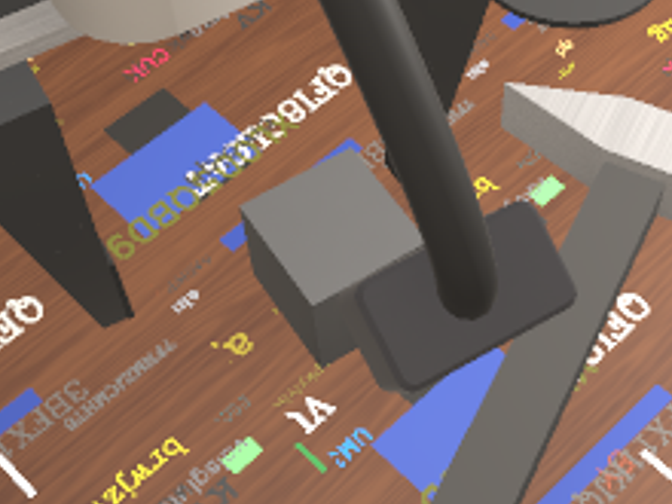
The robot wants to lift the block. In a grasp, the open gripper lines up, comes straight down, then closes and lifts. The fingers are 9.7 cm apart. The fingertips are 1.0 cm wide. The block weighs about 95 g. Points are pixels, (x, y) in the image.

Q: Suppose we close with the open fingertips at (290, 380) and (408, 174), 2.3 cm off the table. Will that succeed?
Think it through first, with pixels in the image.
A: Way in: clear.
The fingers overlap it by 2.2 cm from their tips.
Width at the pads: 5.8 cm
Once gripped, the pads press on it about 15° from head-on.
Weight: about 95 g
Center of mass: (336, 258), 1.0 cm horizontally from the middle of where it's gripped
The pads can hold that.
Answer: Yes
